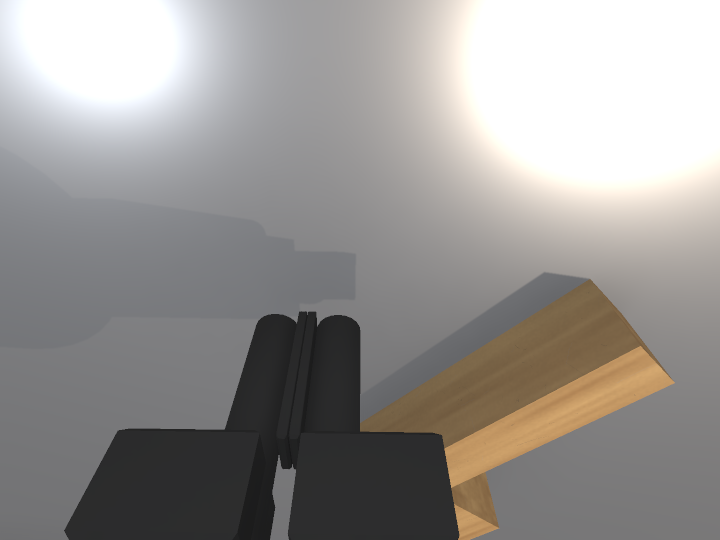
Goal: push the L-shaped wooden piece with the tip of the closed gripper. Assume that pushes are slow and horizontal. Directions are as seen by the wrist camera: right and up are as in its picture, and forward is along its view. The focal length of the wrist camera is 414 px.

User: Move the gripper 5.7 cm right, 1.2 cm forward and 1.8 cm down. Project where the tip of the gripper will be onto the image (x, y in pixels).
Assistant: (547, 393)

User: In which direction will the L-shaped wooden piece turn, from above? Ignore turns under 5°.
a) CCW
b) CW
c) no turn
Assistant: b

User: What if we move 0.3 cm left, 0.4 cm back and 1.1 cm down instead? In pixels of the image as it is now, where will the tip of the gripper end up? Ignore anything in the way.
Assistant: (291, 382)
